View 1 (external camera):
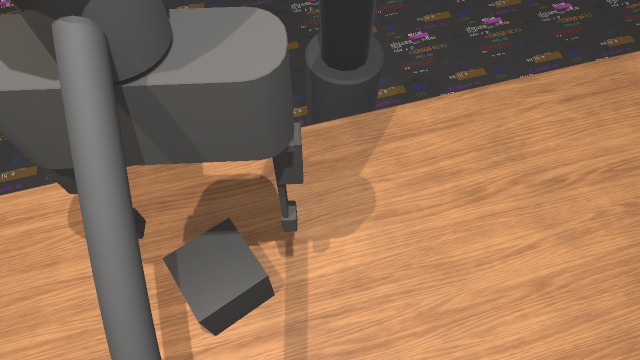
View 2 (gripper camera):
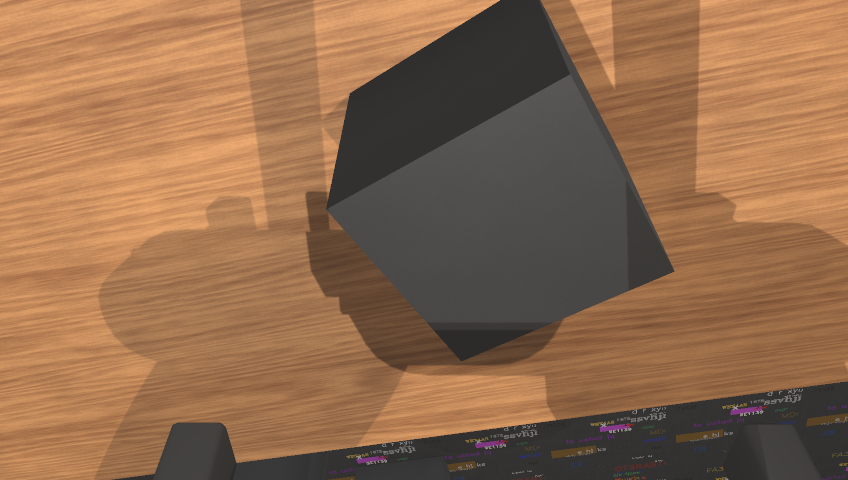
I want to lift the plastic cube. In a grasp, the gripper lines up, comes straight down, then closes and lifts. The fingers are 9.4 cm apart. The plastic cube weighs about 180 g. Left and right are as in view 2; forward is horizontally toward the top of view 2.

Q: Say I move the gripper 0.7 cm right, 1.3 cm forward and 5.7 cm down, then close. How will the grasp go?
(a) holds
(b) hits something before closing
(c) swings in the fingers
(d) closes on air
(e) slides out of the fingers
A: a

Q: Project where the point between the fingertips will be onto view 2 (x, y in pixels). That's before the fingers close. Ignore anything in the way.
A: (498, 214)

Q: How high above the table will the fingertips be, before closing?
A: 4.5 cm

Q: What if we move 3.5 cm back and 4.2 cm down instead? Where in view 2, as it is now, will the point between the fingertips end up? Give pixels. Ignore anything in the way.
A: (463, 387)

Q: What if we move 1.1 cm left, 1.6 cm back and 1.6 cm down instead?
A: (424, 426)

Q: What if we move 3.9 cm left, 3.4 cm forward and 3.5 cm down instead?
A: (285, 191)
